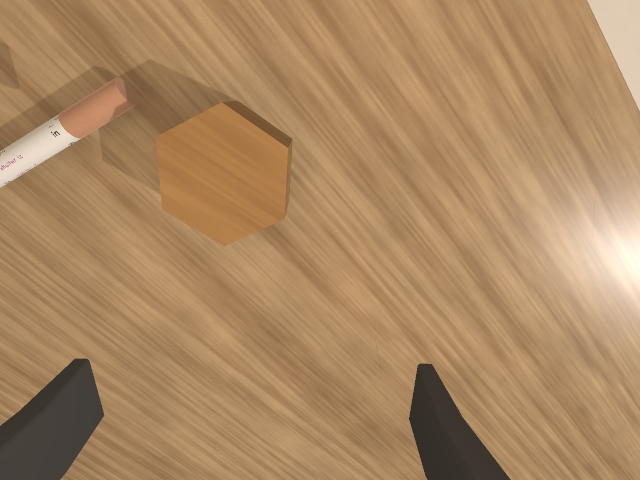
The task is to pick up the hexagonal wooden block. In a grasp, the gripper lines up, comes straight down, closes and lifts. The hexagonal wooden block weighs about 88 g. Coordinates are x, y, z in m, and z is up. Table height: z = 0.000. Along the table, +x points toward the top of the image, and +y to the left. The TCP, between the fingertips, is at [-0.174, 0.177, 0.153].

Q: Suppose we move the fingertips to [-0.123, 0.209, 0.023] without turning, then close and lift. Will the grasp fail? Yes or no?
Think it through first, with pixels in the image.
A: Open fingertips: [151, 136] and [307, 140]
Their height above the table: 0.023 m
Way in: clear.
The fingers overlap it by 0.014 m from their tips.
Width at the pads: 0.067 m
Once gripped, the pads press on it head-on.
Weight: about 88 g
Center of mass: [230, 172], 0.020 m horizontally from the middle of where it's gripped
The pads can hold that.
Answer: No

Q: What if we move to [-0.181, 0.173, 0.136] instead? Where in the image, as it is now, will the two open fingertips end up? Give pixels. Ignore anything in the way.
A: [145, 364] and [411, 368]

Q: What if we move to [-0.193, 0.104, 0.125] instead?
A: [356, 370] and [588, 373]

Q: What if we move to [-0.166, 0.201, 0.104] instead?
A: [101, 277] and [322, 281]

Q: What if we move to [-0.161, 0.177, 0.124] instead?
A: [137, 291] and [395, 296]
